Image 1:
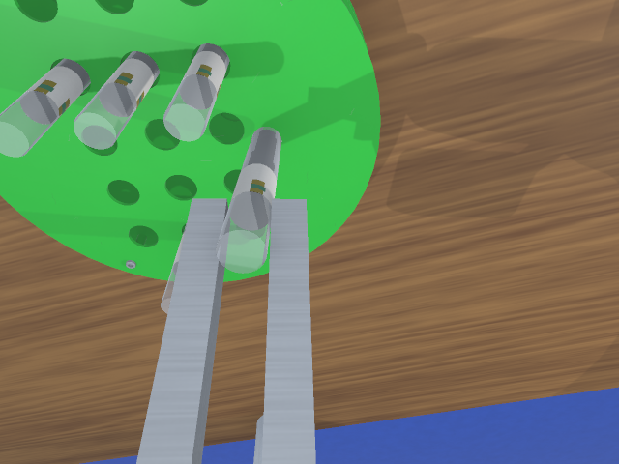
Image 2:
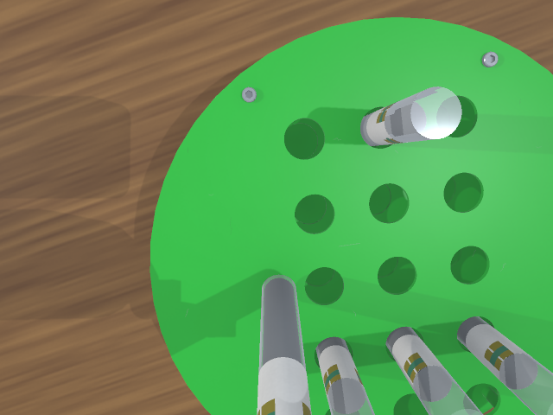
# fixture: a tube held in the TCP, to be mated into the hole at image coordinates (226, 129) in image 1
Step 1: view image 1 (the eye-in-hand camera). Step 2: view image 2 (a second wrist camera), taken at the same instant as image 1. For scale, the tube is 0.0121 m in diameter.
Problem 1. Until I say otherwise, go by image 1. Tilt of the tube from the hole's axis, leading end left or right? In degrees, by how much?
3° right
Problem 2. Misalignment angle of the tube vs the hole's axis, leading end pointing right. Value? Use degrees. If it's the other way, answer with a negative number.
+3
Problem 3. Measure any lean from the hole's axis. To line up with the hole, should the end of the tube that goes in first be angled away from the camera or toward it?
toward
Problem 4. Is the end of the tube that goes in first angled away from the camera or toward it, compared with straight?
away
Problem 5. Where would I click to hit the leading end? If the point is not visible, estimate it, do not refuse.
[266, 140]
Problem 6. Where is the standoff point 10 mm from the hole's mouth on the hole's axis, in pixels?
[223, 141]
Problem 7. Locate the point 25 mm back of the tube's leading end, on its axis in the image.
[262, 162]
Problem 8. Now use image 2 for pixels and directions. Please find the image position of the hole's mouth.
[324, 286]
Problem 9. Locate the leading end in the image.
[278, 288]
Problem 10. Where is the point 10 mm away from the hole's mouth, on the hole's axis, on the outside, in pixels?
[328, 295]
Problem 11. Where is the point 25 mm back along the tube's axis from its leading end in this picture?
[280, 332]
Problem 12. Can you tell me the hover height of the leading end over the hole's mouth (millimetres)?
5.9
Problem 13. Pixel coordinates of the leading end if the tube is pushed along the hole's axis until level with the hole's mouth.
[278, 283]
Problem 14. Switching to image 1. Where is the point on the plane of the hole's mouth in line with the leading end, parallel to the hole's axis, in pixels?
[267, 133]
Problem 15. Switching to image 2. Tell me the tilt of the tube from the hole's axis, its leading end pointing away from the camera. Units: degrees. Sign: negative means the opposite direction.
-11
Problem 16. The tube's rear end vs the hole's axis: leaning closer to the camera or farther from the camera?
Farther
